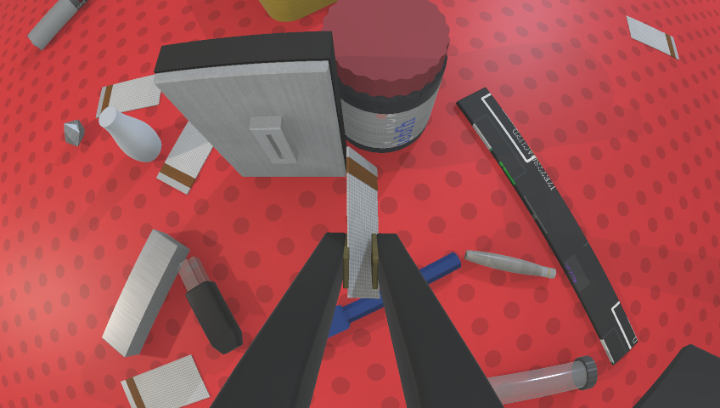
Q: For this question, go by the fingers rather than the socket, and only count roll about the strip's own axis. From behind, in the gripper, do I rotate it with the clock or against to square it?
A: with
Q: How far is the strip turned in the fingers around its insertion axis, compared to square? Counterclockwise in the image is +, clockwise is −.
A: 27°
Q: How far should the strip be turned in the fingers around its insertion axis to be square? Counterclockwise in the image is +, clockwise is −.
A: -27°
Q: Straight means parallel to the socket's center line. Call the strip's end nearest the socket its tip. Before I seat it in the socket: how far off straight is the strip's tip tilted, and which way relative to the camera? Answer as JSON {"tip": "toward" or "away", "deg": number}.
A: {"tip": "away", "deg": 2}
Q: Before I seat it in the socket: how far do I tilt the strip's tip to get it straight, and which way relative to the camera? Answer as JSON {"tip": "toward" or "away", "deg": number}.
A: {"tip": "toward", "deg": 2}
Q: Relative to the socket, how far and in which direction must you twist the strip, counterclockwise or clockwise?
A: Twist it 26° clockwise.
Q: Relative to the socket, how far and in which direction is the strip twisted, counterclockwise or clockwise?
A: It's twisted 26° counterclockwise.
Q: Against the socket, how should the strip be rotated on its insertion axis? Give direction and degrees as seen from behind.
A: Clockwise 26°
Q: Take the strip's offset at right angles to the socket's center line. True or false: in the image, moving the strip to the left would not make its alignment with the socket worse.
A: True
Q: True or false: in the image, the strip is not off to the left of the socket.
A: True
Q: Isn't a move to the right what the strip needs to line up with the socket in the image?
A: No
